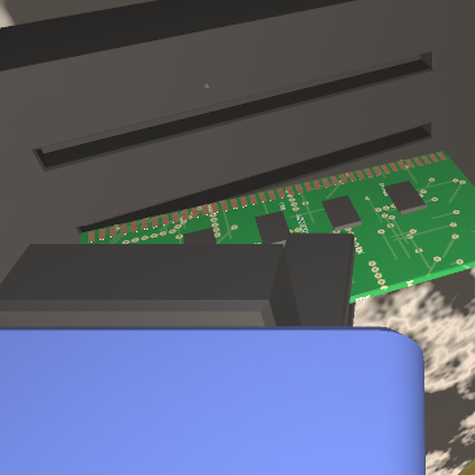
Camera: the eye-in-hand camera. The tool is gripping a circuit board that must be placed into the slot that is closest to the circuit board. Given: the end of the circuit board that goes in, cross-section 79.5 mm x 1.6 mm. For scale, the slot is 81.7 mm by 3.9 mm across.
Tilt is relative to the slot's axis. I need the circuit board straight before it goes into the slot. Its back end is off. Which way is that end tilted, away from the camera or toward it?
Toward the camera.

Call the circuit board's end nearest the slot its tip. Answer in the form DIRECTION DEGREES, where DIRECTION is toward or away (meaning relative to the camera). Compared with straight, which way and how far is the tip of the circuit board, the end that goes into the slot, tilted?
away 3

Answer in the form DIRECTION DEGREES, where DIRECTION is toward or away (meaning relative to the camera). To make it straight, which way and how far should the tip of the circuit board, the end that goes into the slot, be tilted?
toward 3

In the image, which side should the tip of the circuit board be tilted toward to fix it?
Left

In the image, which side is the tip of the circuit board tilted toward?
Right

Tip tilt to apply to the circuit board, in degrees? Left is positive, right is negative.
+7°

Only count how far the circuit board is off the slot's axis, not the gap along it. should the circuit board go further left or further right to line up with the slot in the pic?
further right

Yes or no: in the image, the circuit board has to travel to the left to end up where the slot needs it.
No
